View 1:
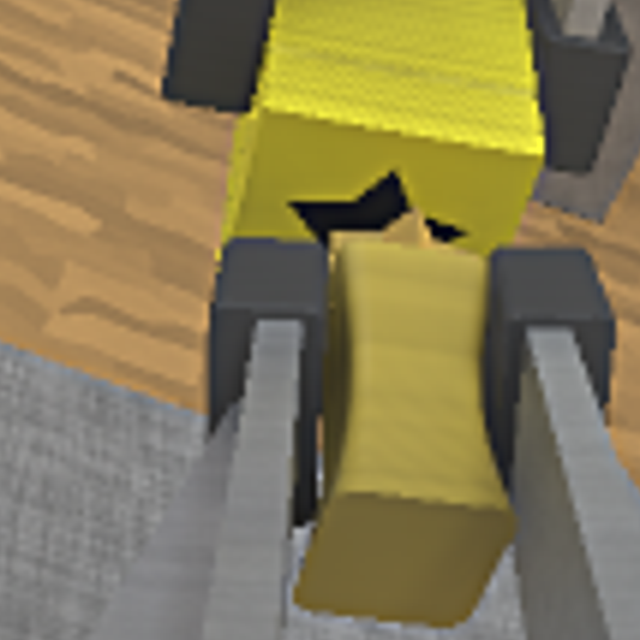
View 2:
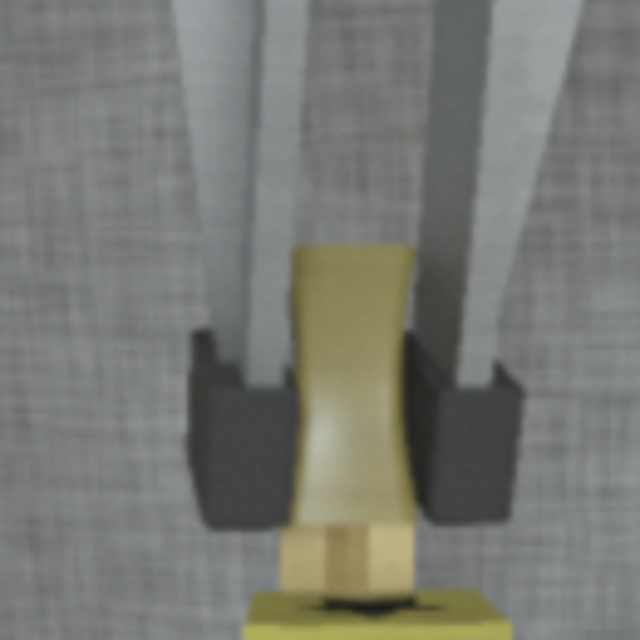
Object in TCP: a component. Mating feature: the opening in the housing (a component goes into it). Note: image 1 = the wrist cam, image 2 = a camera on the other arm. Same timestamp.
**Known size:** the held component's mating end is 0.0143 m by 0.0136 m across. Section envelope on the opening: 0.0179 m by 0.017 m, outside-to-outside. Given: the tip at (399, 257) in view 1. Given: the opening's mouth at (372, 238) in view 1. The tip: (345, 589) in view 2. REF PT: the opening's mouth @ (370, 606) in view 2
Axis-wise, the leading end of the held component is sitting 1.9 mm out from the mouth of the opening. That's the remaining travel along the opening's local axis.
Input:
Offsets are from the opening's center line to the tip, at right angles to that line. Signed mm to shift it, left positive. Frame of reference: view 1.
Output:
3 mm
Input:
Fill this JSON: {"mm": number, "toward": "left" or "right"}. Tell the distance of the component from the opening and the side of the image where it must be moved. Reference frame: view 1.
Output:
{"mm": 3, "toward": "left"}
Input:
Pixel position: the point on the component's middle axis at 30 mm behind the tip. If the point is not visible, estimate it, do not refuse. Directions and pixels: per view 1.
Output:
(401, 498)
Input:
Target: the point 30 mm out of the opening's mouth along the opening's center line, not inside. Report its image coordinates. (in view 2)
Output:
(370, 333)
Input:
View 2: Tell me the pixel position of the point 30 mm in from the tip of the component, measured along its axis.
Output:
(345, 316)
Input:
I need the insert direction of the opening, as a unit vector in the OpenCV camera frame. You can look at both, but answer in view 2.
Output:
[0.00, 0.99, -0.16]
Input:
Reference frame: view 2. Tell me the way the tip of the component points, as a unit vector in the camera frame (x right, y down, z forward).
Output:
[0.00, 0.99, -0.16]
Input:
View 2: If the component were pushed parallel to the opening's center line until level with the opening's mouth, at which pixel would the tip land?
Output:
(345, 606)
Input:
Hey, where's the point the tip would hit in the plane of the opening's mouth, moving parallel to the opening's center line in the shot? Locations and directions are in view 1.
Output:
(399, 244)
